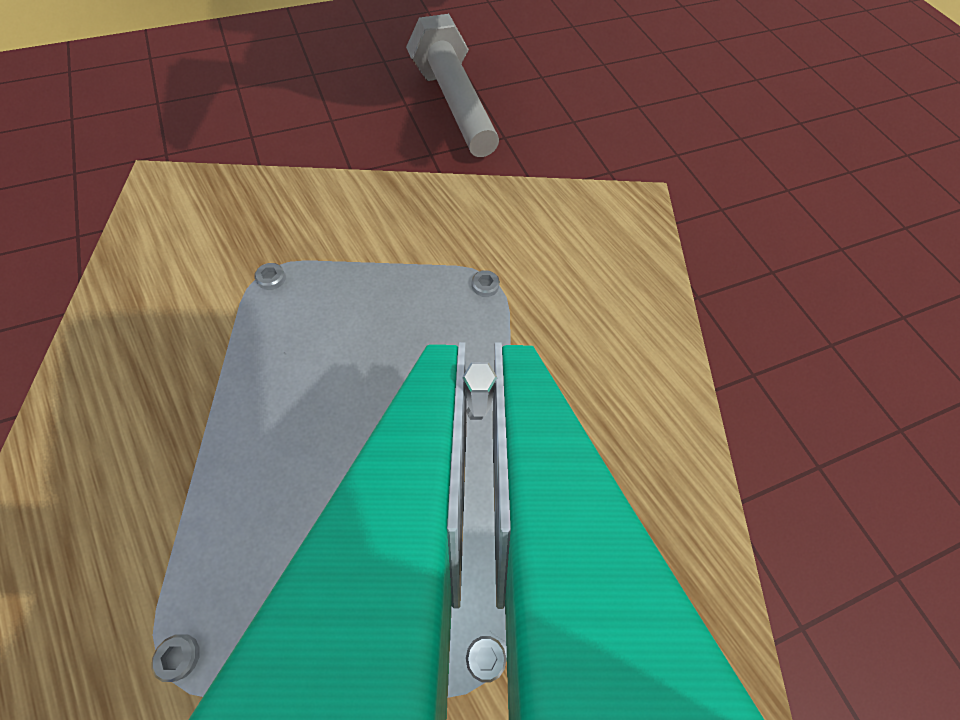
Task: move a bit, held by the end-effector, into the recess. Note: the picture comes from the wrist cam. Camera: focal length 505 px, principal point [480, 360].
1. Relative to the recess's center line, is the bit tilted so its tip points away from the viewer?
Yes
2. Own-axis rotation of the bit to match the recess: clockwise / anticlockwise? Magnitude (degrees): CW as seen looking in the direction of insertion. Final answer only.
0°
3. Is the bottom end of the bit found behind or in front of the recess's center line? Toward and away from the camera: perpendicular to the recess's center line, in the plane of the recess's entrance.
In front
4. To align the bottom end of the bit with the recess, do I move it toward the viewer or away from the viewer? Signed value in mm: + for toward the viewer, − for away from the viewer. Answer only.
-6
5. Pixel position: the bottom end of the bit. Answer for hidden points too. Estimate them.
[479, 407]
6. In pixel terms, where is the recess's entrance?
[476, 410]
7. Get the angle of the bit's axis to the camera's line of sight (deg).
6
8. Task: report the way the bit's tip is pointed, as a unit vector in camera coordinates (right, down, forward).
[0.00, 0.19, 0.98]
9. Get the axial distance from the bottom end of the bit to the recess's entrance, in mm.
17
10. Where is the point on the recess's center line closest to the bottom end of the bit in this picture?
[480, 374]
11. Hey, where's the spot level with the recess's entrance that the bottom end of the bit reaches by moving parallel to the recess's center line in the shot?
[475, 439]
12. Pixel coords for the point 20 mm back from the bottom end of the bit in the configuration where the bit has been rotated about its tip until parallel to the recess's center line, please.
[487, 348]
